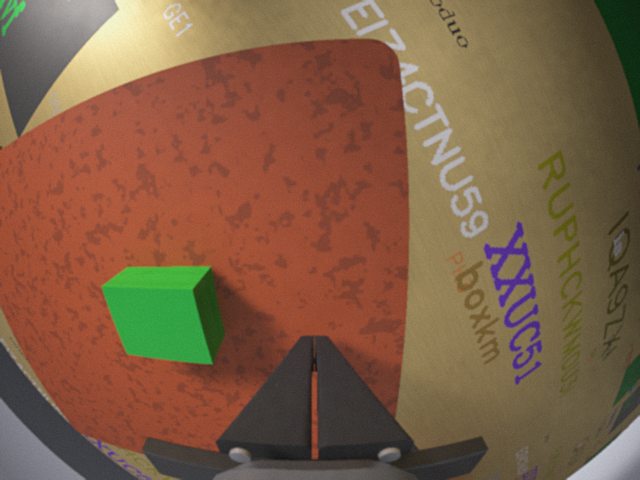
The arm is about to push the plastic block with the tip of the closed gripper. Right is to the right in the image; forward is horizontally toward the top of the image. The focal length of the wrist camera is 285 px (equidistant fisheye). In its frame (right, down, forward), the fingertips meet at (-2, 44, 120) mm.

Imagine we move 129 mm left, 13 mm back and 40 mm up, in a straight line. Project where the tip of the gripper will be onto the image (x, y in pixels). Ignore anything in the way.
(54, 380)

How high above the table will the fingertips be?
45 mm

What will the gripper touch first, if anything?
The plastic block

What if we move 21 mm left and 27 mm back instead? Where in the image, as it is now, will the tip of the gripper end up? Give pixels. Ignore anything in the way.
(273, 381)

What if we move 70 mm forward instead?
(313, 176)

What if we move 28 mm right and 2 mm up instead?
(377, 341)
